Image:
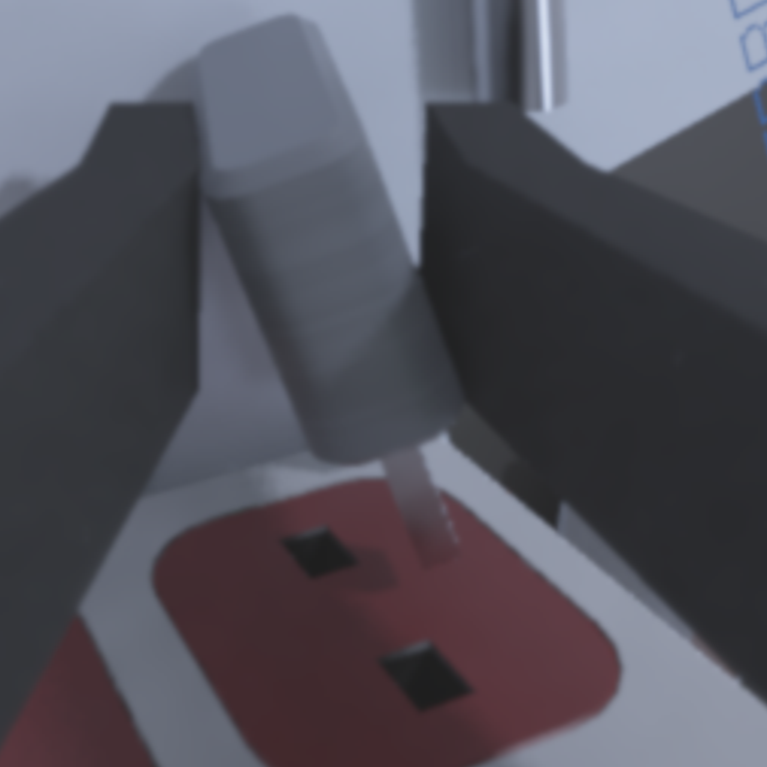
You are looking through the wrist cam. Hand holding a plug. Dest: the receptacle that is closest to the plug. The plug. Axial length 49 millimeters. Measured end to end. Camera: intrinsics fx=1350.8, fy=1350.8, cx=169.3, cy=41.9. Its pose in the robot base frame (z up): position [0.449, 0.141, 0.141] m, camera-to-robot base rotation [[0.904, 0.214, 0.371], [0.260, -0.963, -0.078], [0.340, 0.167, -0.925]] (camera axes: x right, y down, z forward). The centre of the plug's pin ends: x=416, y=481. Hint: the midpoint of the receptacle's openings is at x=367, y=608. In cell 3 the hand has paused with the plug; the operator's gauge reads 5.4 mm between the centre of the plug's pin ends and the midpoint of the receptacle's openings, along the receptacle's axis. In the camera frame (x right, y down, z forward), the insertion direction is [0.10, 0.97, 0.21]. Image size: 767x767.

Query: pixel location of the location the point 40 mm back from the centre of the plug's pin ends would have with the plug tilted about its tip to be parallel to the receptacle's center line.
x=392, y=126
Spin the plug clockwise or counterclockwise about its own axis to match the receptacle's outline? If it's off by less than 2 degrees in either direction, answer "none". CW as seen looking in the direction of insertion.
counterclockwise
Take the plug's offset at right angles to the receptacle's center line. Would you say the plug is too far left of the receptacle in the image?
No
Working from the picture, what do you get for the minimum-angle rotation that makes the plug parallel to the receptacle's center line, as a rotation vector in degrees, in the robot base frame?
[1, 0, -16]
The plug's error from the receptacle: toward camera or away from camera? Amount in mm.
Away from camera, 14 mm.
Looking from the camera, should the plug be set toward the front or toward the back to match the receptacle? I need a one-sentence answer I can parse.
It should be set toward the front.
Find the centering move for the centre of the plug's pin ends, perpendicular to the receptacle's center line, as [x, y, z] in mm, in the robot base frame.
[-10.8, -4.4, 10.0]
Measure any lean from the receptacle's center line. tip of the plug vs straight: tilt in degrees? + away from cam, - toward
+6°
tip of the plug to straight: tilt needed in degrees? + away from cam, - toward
-6°
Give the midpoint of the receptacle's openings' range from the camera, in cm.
14.7 cm
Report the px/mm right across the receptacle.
10.2
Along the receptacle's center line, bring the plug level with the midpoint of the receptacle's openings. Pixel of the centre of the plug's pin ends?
x=419, y=525
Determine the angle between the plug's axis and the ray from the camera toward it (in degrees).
54 degrees
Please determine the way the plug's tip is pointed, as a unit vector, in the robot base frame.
[0.62, -0.78, 0.02]
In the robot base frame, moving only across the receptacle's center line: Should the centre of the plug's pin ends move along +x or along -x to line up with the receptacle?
-x
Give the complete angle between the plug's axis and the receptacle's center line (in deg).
16 degrees
